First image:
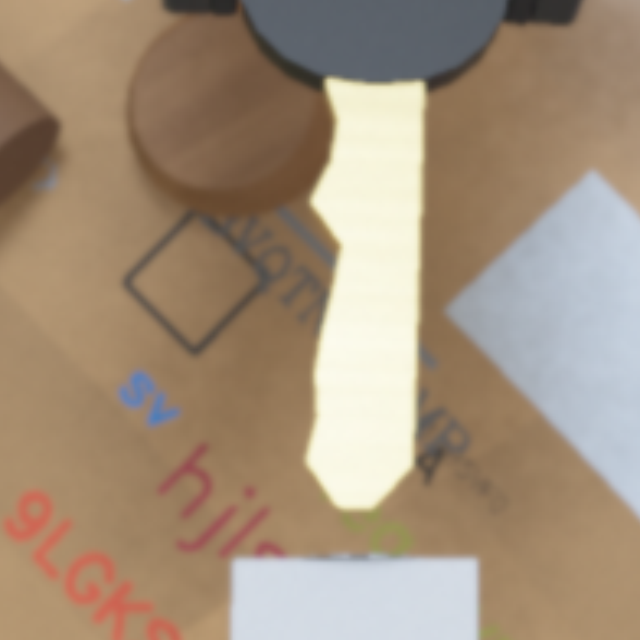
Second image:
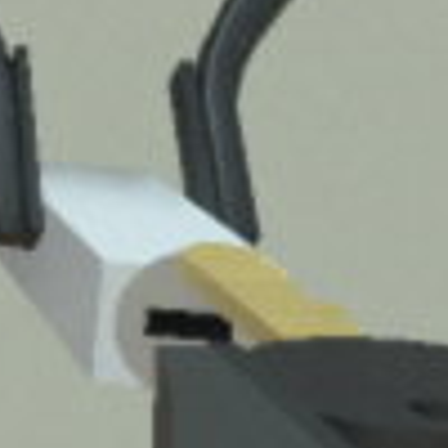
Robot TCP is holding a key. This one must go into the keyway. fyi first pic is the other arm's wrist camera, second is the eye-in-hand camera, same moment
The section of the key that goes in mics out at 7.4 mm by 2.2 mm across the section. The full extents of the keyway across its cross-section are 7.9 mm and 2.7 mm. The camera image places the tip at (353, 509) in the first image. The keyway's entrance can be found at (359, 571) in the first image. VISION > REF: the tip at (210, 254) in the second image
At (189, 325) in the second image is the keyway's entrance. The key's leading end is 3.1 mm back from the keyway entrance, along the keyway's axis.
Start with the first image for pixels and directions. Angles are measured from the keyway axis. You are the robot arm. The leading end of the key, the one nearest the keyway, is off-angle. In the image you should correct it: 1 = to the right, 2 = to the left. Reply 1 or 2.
1
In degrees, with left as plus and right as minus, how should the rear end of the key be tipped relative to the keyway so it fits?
+2°
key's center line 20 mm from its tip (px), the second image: (290, 317)
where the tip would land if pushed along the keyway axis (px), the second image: (199, 245)
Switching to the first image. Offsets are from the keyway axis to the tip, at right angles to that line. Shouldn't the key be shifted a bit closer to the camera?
No
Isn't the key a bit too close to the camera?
Yes
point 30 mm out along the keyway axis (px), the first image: (362, 180)
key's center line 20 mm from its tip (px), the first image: (363, 229)
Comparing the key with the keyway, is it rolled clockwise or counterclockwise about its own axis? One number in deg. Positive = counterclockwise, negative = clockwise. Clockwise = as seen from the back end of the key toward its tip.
5
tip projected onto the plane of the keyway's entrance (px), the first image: (353, 554)
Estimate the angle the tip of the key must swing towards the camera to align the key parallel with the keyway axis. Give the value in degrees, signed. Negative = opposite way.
1
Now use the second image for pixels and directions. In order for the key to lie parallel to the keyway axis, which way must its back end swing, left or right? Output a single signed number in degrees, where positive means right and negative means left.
2
